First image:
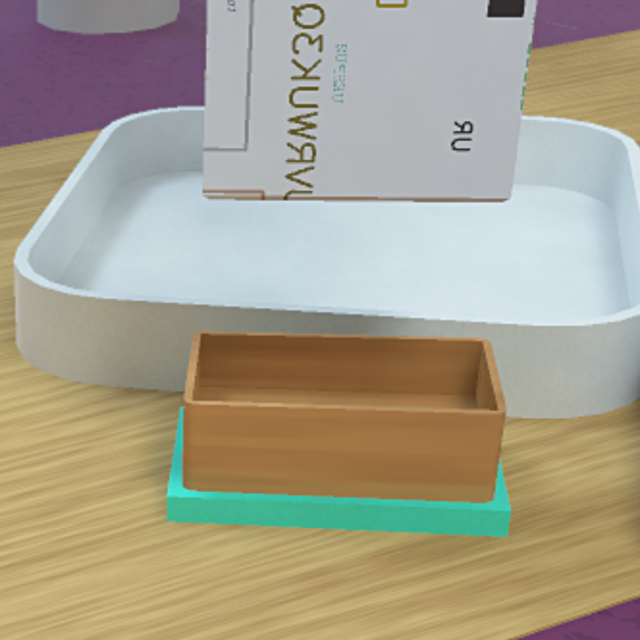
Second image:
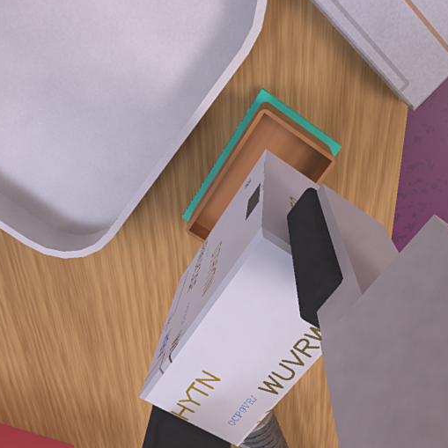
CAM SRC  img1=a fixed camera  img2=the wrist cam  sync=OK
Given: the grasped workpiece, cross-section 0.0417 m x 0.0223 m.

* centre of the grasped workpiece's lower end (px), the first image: (351, 178)
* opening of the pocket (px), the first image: (341, 369)
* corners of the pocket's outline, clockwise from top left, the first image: (201, 333), (482, 340), (498, 410), (191, 400)
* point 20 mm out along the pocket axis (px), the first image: (350, 246)
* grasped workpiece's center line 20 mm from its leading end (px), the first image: (362, 36)
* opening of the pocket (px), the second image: (257, 197)
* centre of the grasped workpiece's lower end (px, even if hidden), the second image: (256, 237)
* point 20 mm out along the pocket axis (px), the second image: (255, 219)
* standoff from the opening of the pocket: 30.8 mm
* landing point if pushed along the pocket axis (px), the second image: (259, 200)
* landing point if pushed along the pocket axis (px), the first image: (336, 372)
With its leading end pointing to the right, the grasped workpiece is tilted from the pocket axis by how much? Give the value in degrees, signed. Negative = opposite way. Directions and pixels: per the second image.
0
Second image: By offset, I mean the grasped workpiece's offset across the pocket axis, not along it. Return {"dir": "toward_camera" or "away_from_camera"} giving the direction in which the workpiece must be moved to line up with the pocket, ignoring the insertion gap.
{"dir": "toward_camera"}
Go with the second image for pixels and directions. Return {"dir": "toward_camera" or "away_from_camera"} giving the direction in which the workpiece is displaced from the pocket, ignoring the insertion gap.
{"dir": "away_from_camera"}
